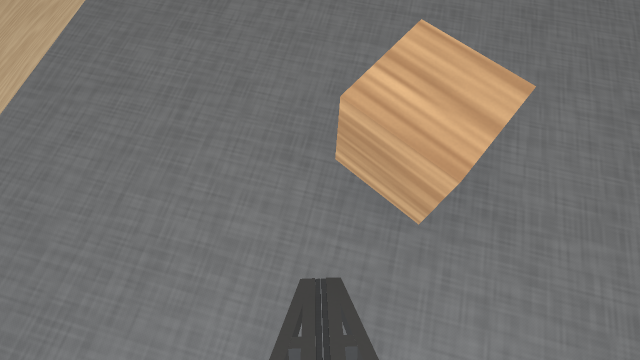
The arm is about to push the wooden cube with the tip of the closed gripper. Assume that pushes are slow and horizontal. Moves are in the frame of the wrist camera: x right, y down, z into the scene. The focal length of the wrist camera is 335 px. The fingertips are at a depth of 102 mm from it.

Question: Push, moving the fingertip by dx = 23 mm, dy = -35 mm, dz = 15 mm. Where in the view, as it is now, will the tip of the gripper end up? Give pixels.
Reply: [387, 169]

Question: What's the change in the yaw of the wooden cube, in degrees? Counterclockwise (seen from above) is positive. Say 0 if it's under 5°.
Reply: 0
